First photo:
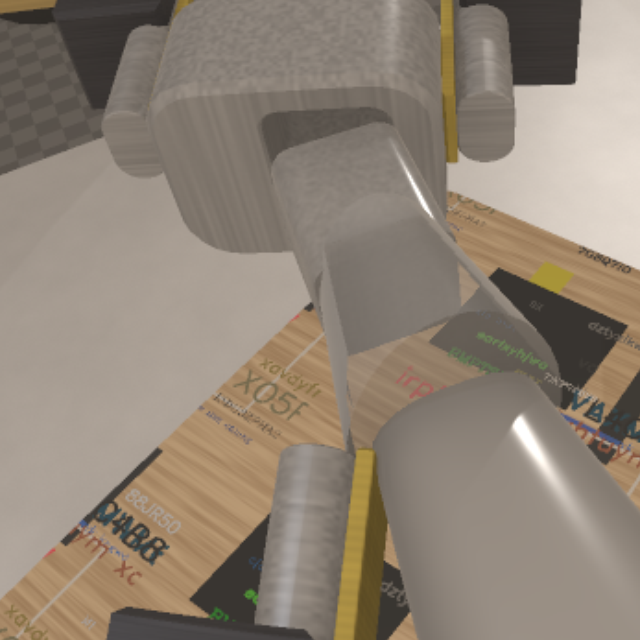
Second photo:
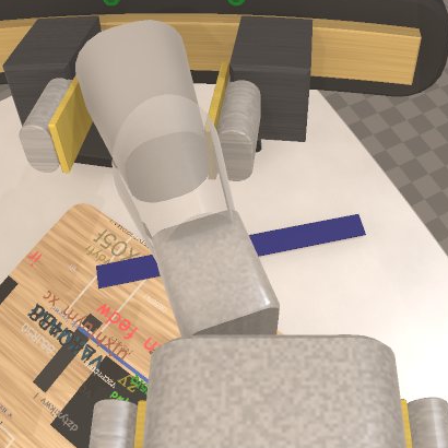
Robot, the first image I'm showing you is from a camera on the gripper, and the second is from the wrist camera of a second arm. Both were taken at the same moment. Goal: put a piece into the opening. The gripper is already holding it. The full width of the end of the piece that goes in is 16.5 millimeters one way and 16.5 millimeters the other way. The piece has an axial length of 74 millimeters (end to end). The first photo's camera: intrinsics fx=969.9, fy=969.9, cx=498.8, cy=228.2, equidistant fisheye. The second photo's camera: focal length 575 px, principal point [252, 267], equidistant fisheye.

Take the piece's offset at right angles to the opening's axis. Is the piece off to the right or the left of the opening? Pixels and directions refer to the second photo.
It's off to the left.

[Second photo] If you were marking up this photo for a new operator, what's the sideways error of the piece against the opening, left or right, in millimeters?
Left, 1.6 mm

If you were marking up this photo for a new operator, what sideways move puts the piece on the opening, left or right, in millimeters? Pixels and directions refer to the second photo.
Right, 1.6 mm

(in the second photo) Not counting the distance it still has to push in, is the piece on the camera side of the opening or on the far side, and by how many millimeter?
On the camera side, 1.2 mm.

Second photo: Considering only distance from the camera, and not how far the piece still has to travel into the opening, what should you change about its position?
Move it farther from the camera

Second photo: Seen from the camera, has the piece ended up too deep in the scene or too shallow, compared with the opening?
Too shallow

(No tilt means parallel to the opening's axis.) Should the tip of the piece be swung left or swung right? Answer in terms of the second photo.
It should be swung left.

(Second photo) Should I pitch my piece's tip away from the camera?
No.

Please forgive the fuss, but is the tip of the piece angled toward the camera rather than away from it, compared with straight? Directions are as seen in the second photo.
No
